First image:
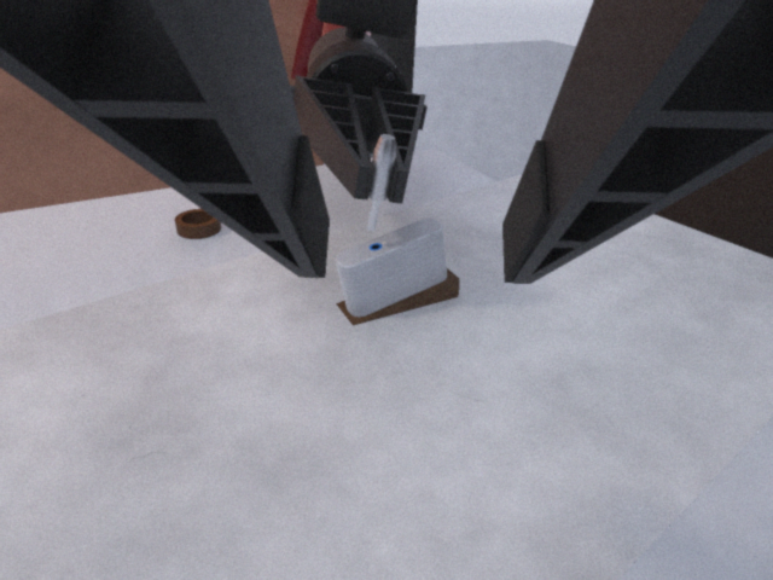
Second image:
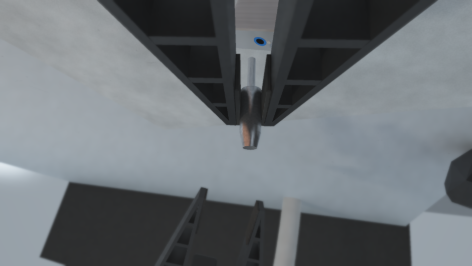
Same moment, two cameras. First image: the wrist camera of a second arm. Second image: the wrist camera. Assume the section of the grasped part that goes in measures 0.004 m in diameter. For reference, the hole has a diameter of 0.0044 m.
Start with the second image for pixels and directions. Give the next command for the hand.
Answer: Tilt the grasped part's back end 17.7 degrees left and 4.9 degrees farther from the camera, pivoting on its tip. Shift the grasped part 0.001 m right and 0.001 m closer to the camera. Then push it straight in.
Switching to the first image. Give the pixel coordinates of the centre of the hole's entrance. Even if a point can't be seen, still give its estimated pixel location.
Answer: (375, 246)
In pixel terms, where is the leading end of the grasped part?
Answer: (370, 230)
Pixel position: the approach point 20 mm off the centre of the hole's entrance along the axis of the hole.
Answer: (369, 211)
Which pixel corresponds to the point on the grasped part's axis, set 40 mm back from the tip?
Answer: (385, 151)
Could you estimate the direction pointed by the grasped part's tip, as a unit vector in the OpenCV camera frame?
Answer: [-0.17, 0.82, 0.54]
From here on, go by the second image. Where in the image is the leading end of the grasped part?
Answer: (251, 58)
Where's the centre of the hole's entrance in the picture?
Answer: (260, 41)
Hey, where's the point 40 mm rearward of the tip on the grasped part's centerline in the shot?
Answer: (250, 134)
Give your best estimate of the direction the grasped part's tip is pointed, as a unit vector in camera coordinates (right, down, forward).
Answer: [0.04, -0.94, 0.33]
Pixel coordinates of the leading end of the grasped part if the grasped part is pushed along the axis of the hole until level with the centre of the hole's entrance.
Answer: (258, 41)
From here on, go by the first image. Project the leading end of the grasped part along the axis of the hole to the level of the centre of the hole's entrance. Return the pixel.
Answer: (374, 247)
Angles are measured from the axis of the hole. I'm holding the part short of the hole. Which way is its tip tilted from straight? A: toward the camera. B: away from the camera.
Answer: A
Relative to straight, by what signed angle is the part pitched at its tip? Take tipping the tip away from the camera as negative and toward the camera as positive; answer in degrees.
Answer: +2.0°
